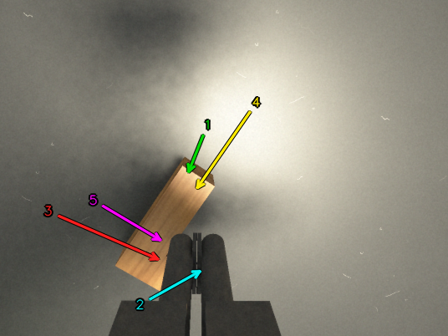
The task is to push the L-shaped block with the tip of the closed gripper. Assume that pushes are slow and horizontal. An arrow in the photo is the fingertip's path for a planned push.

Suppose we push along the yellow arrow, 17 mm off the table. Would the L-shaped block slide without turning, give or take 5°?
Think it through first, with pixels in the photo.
The push goes from [249, 111] to [197, 187].
In the photo, it goes mostly down.
The center of mass is at [167, 229].
The push's line passes through the center of mass.
Pushing down, through the center of mass, slides it with almost no turn.
Answer: Yes.
